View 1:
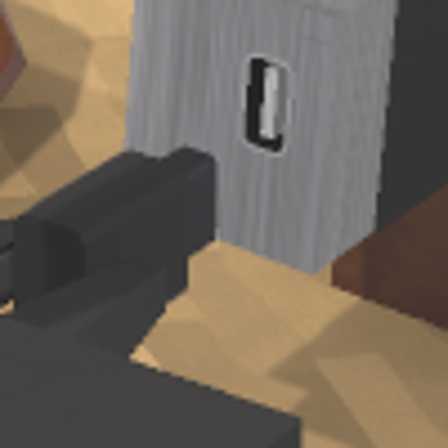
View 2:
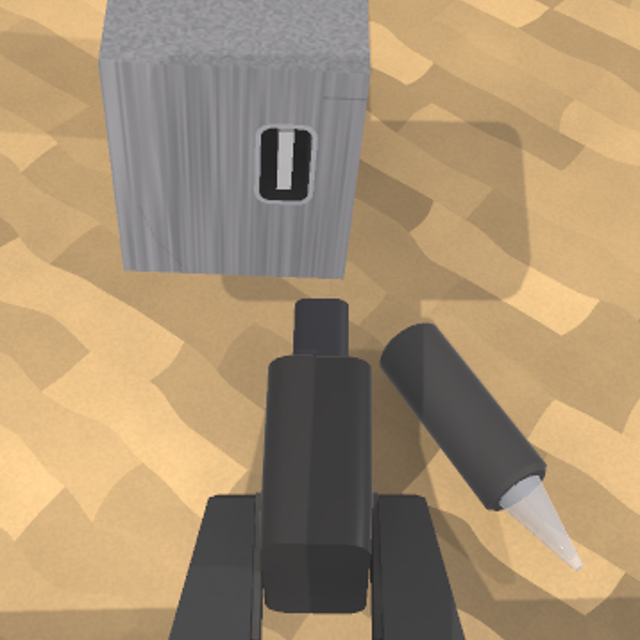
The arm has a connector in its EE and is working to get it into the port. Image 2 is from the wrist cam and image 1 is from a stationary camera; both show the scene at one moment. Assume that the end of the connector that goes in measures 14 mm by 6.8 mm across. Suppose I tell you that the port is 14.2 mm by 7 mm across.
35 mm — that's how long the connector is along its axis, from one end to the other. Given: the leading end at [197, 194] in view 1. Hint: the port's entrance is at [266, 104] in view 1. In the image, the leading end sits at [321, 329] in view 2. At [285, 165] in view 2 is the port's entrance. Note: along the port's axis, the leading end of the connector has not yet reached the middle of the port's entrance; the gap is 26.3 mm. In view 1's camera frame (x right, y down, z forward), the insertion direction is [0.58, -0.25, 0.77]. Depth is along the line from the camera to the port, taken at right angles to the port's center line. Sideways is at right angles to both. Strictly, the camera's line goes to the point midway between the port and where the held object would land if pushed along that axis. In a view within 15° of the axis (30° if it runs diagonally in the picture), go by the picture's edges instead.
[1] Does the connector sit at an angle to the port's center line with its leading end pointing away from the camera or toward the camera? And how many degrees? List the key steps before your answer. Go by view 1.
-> If it were straight, the connector would be seen about 40° from end-on
It's seen about 42° from end-on
Its tail end leans 42 - 40 = 2° away from the camera, so its leading end points toward the camera
=> toward, 2°

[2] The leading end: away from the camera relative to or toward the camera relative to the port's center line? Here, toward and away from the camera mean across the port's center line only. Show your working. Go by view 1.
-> View 1: leading end at [197, 194], port at [266, 104]
View 2: leading end at [321, 329], port at [285, 165]
Let g be the gap along the axis, d the offset away from view 1's camera, and s the offset downward in view 1
s ≈ 5.5 mm
In view 1 it looks 14.9 mm out along the axis: 0.62 g + 0.78 d - 0.01 s = 14.9
In view 2 it looks 5.2 mm across the axis (right is positive): -0.73 d + 0.69 s = 5.2
Solving: g = 26.5 mm, d = -1.9 mm
=> toward

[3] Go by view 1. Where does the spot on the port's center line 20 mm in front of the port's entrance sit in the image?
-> [192, 151]

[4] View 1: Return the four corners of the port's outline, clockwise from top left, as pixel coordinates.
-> [250, 54], [290, 68], [282, 155], [242, 141]

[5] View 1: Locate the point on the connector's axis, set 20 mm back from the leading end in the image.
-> [114, 246]

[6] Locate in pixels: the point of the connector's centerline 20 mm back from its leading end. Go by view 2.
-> [318, 465]

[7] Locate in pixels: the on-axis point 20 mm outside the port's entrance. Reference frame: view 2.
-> [282, 278]

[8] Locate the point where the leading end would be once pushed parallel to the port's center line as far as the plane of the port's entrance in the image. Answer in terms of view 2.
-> [321, 180]

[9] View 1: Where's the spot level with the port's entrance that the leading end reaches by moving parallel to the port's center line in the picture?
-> [295, 131]

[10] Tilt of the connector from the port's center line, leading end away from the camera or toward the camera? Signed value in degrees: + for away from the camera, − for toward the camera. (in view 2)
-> -1
